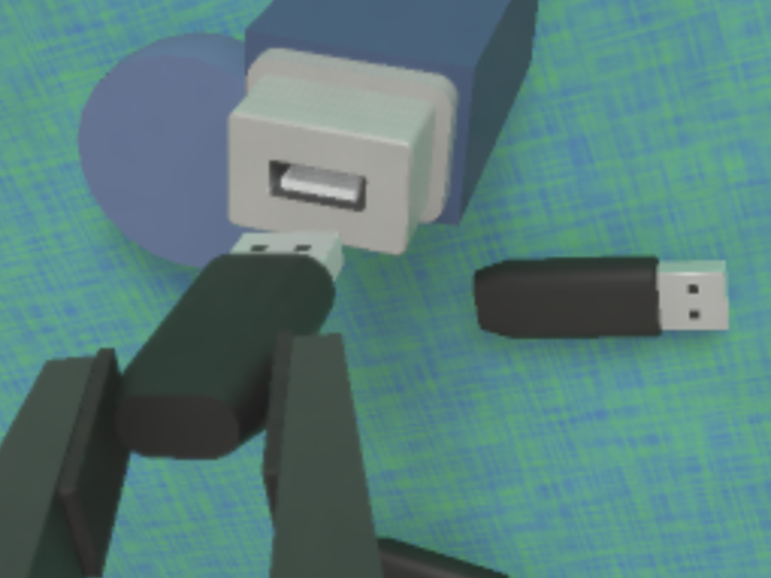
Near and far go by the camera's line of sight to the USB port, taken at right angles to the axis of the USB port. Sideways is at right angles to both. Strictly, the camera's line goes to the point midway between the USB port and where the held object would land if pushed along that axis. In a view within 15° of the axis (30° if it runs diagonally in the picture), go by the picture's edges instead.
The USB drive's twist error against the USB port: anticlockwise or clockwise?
The twist error is anticlockwise.
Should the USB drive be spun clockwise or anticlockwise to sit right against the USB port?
clockwise
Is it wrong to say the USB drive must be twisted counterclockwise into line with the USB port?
Yes
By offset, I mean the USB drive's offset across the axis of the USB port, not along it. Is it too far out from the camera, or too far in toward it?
Too far out from the camera, 4 mm.
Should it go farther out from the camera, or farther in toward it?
Farther in toward the camera, 4 mm.
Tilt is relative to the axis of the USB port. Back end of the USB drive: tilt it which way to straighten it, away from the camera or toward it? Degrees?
Away from the camera, 8.9°
